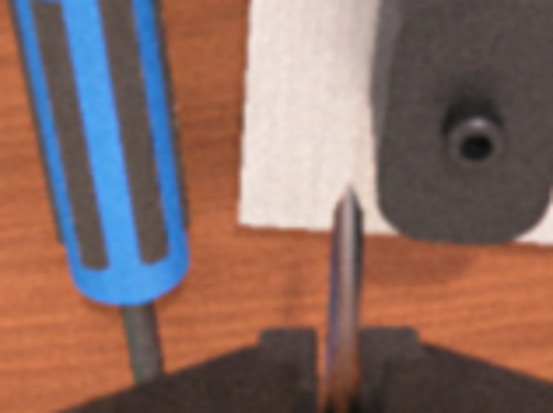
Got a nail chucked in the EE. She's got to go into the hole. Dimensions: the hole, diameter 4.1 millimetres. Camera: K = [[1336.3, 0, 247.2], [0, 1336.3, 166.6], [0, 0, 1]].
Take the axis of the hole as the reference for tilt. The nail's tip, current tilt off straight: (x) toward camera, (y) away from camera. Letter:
x
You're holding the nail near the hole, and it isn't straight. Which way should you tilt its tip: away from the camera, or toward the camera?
away
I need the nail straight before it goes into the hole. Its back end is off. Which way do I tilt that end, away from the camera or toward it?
Toward the camera.
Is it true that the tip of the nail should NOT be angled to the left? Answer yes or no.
no
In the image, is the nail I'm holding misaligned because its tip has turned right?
Yes
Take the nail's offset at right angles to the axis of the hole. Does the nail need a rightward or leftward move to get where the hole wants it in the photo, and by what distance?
Rightward, 15.5 mm
